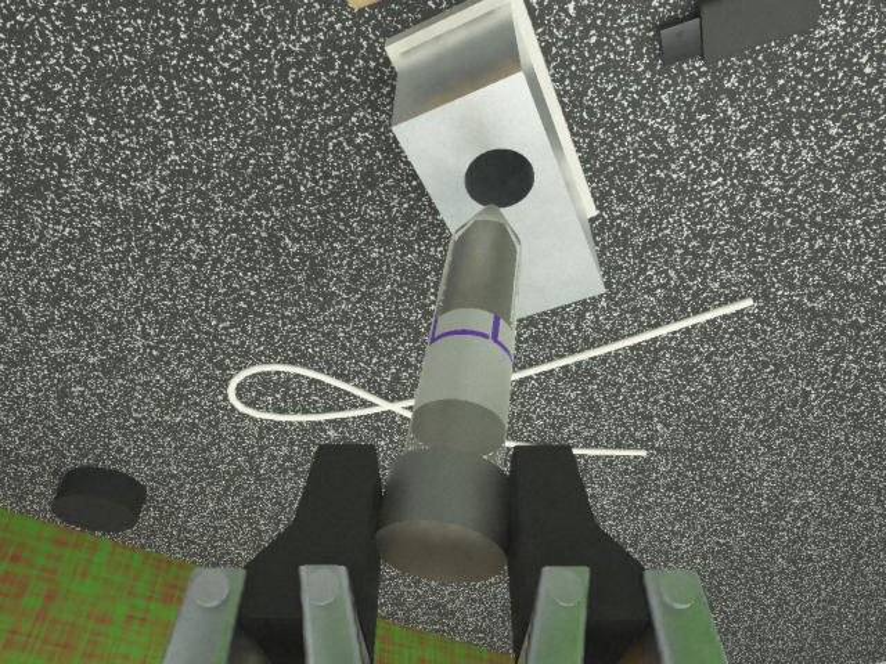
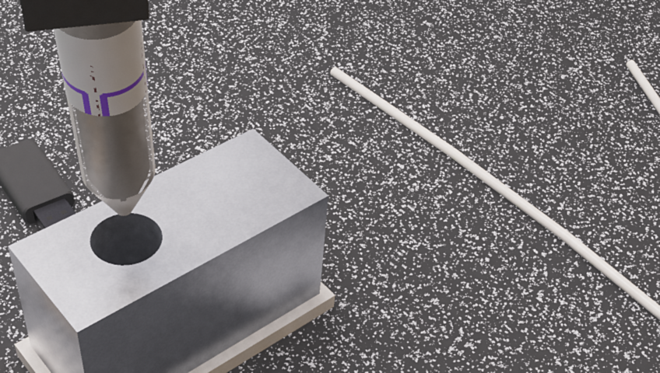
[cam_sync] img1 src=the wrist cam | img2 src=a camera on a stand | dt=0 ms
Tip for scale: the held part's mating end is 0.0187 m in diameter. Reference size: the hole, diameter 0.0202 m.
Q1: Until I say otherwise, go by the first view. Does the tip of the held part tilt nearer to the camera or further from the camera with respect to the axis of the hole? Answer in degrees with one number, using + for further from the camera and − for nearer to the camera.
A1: +3

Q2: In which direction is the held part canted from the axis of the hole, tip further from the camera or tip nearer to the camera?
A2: further

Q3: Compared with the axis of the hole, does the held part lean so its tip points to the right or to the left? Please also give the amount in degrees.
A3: 8 degrees right

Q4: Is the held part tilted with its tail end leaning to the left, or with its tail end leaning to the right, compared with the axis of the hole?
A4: left

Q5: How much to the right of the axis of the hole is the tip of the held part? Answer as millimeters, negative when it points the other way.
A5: -2.9
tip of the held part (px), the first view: (491,211)
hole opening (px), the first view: (499,179)
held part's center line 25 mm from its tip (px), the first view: (482,270)
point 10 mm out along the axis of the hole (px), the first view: (501,200)
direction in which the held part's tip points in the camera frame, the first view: [0.14, -0.71, 0.69]
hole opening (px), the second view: (126,238)
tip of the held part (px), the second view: (124,208)
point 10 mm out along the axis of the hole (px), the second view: (123,213)
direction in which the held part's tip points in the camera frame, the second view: [-0.08, 0.61, 0.79]
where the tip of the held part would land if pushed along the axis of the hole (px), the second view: (128,246)
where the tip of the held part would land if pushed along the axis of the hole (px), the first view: (489,180)

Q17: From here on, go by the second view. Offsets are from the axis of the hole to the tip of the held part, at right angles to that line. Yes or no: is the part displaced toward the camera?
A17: Yes

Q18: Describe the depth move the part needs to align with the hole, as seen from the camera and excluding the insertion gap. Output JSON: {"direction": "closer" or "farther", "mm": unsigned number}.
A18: {"direction": "farther", "mm": 2.9}
